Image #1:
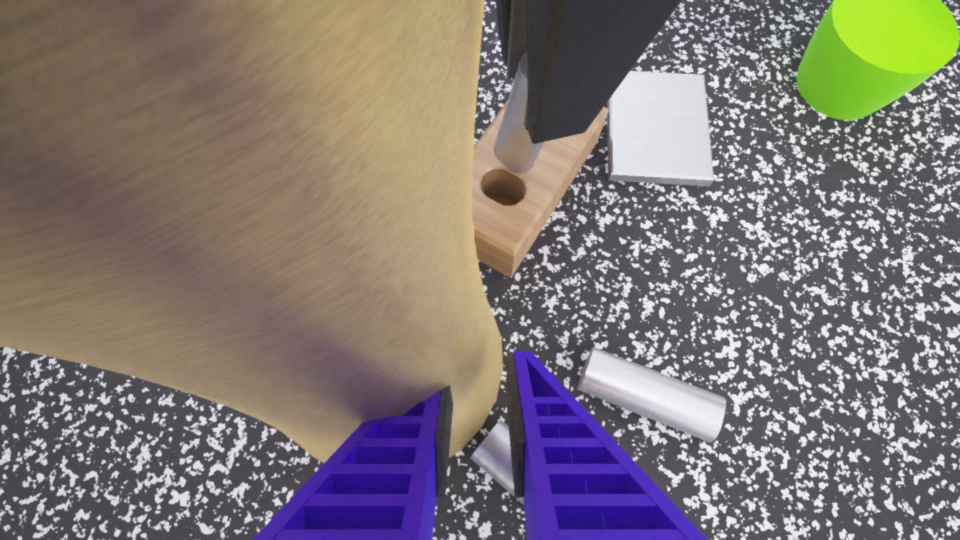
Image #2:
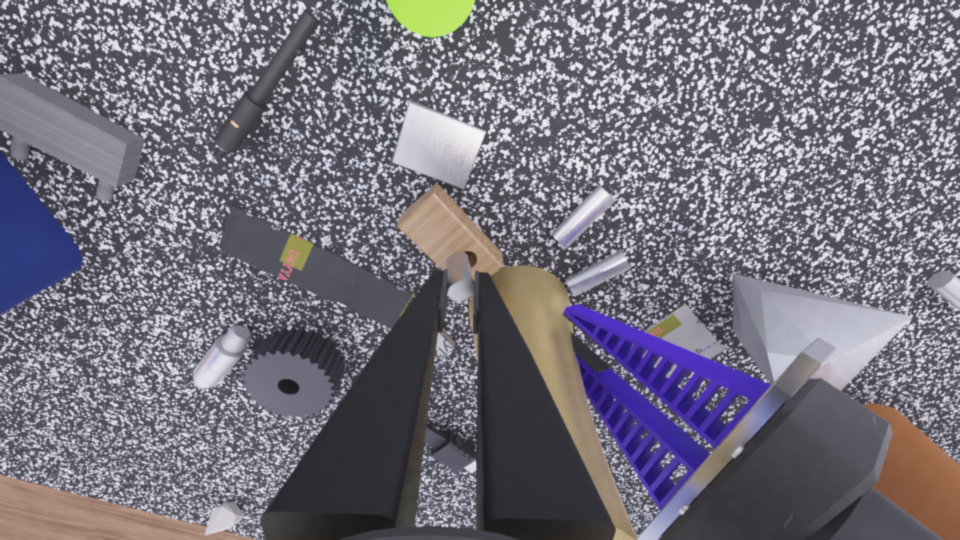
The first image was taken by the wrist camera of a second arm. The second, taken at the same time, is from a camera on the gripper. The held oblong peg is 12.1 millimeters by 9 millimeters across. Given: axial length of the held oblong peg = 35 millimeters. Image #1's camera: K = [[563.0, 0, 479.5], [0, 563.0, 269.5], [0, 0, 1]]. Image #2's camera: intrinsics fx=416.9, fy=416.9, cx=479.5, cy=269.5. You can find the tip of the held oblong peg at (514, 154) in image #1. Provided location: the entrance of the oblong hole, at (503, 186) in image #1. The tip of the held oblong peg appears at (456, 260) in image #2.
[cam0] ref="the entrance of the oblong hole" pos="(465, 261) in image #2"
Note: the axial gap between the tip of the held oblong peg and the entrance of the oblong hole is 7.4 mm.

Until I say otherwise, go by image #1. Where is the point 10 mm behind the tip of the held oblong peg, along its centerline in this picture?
(522, 134)

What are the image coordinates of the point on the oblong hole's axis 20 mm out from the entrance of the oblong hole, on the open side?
(506, 144)

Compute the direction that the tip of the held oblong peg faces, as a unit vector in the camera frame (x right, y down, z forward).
[-0.13, 0.28, 0.95]

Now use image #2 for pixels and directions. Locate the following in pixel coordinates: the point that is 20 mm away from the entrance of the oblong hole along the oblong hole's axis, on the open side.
(464, 280)

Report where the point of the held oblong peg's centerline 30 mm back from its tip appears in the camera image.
(460, 285)

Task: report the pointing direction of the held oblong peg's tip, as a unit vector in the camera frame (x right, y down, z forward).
[-0.11, -0.39, 0.92]

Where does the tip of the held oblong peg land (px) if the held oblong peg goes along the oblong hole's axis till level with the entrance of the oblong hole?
(457, 254)

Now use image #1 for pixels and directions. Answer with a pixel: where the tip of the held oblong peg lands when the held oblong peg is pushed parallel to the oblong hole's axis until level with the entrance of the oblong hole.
(512, 168)

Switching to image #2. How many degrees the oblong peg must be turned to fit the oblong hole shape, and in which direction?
13° counterclockwise

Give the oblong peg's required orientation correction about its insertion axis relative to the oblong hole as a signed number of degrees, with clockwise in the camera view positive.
-13°

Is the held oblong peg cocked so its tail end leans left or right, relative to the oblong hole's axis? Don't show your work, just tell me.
right

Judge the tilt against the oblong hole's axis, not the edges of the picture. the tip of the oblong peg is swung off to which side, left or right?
left

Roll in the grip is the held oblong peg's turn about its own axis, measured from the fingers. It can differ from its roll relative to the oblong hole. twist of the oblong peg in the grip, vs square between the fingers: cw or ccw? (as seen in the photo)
ccw

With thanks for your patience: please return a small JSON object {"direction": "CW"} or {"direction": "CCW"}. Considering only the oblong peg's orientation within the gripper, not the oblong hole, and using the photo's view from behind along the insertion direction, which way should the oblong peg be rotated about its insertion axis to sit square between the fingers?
{"direction": "CW"}

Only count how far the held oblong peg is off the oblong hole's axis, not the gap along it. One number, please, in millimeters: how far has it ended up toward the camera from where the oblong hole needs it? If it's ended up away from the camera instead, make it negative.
+3.8 mm

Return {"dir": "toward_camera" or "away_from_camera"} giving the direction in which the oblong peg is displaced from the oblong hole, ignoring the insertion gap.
{"dir": "toward_camera"}

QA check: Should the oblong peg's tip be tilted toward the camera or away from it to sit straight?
The tip should be tilted 6° toward the camera.

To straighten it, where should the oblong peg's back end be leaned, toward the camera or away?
It should be leaned away from the camera.

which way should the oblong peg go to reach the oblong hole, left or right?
right

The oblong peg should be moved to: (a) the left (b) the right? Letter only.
b

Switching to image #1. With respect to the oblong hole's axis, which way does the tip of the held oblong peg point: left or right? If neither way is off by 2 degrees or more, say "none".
left

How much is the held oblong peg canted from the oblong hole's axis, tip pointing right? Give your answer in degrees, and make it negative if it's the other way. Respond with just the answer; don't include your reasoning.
-8
